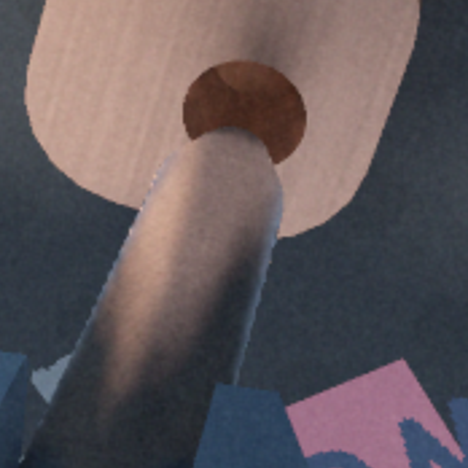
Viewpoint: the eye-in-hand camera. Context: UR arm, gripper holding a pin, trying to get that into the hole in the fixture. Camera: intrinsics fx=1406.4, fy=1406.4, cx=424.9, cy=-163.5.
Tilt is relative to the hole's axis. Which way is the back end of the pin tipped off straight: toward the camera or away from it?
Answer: The back end is tipped toward the camera.

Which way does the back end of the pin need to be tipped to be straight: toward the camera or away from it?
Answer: The back end needs to be tipped away from the camera.

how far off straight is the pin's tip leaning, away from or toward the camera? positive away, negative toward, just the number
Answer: +4°

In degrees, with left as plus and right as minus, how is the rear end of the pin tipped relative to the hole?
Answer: +2°
